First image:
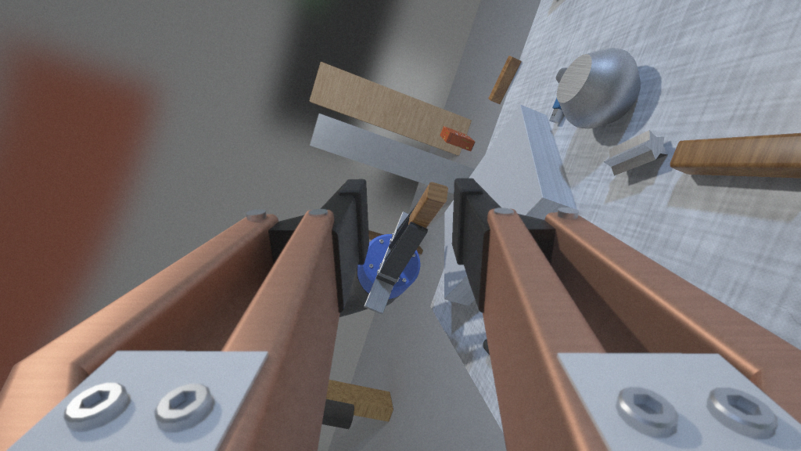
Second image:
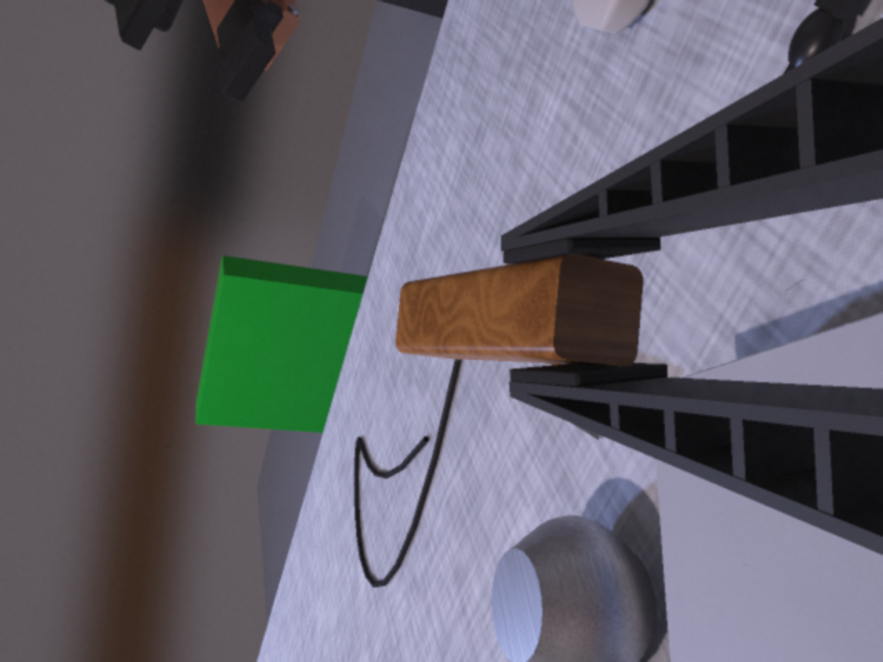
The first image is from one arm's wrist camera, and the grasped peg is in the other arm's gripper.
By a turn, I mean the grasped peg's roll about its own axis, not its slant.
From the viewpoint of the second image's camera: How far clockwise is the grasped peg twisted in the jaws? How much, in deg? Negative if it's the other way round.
10.0
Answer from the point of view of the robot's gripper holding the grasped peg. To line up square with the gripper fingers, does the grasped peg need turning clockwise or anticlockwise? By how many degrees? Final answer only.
anticlockwise, 10.0°
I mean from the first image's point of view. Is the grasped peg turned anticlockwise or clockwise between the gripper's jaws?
anticlockwise
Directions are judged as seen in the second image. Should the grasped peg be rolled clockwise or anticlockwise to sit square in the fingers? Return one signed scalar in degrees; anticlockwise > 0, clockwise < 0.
10.0
